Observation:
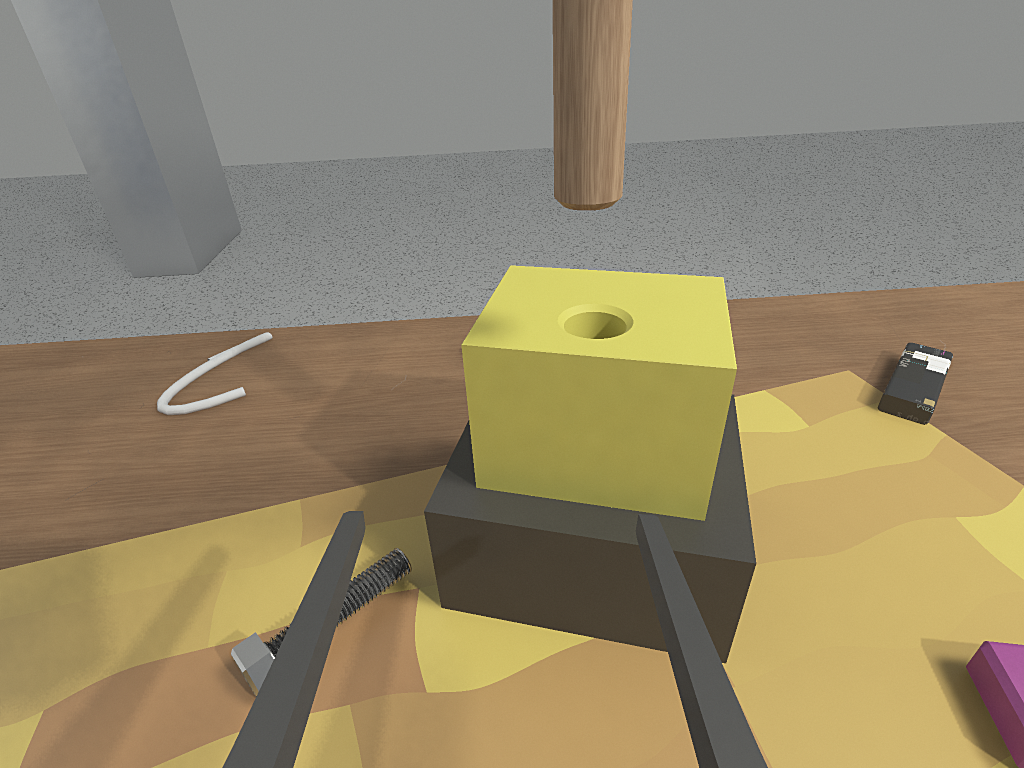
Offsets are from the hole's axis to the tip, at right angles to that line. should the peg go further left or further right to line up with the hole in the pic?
further right

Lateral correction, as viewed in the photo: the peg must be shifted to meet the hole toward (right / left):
Right

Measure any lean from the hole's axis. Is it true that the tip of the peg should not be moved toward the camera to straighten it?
Yes

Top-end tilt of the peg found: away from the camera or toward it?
The top end is tilted 2.1° away from the camera.

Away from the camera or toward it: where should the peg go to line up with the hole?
Away from it

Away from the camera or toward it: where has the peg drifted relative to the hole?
Toward it

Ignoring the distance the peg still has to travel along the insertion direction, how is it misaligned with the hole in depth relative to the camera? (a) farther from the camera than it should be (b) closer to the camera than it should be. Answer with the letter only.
b
